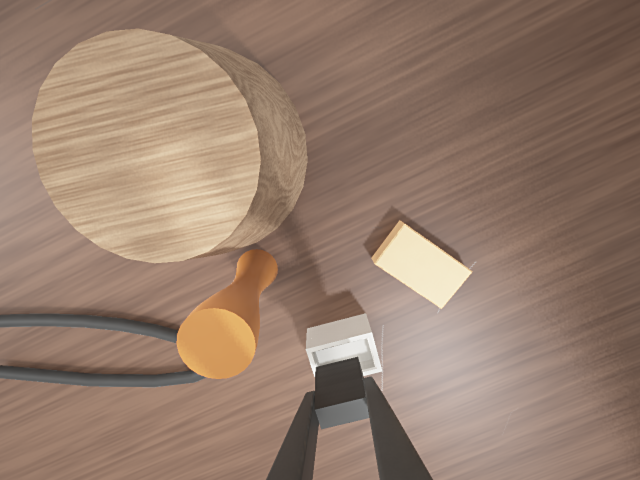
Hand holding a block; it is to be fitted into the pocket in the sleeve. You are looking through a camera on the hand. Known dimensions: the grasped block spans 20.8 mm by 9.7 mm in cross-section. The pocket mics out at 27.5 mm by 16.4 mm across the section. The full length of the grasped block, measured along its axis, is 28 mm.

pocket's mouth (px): (344, 360)
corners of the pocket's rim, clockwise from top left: (313, 352), (367, 339), (375, 367), (322, 381)
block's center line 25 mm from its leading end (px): (342, 408)
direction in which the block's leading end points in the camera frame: [0.00, -0.24, 0.97]
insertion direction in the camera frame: [-0.01, -0.24, 0.97]
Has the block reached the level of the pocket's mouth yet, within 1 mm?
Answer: no
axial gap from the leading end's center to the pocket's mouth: 0.77 cm
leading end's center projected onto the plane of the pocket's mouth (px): (338, 360)
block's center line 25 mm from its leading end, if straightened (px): (343, 408)
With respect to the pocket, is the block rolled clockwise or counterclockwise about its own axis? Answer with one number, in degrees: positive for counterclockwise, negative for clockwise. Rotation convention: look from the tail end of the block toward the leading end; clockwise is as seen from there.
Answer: 0
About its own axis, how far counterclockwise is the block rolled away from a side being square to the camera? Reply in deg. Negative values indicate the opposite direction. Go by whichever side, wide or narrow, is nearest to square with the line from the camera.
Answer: 10
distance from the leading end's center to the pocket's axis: 0.30 cm
